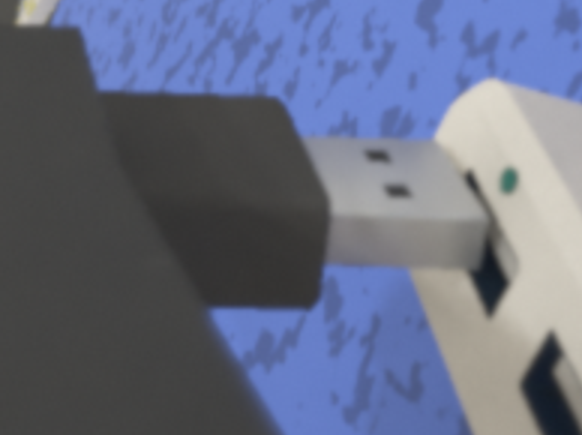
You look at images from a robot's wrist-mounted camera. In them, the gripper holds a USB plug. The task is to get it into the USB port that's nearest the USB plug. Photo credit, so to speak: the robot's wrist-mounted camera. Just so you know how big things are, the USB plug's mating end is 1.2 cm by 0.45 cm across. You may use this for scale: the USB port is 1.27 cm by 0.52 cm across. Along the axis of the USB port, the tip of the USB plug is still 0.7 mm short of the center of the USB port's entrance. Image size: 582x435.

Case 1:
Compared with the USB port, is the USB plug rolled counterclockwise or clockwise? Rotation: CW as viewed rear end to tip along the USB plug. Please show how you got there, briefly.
Across its tip, its midline runs from (454, 228) to (463, 175)
Matched to the USB port, that would run from (453, 227) to (464, 177)
So it's rolled about 5° counterclockwise
Final answer: counterclockwise
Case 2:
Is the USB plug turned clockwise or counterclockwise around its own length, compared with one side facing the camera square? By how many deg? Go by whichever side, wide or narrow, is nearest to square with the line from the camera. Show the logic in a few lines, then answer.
Across its tip, its midline runs from (454, 228) to (463, 175)
Square to the camera, that would run from (459, 233) to (458, 172)
So it's rolled about 29° clockwise
Final answer: 29 deg clockwise
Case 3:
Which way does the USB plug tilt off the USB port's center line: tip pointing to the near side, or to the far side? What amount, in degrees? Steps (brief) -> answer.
If it were straight, the USB plug would be seen about 65° from end-on
It's seen about 71° from end-on
Its rear end leans 71 - 65 = 6° to the far side, so its tip points to the near side
Final answer: 6 deg to the near side
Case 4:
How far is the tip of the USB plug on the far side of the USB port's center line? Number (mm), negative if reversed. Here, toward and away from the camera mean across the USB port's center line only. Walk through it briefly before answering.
Tip at (459, 202), USB port at (479, 240)
Gap along the axis ≈ 0.7 mm
Pushed straight in, it lands at (468, 205)
Its miss has a component of 19.3 px to the far side
Scale that way ≈ 6.35 px/mm
Offset = 19.3 / 6.35 = 3.0 mm
Final answer: 3.0
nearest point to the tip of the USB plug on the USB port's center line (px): (470, 238)
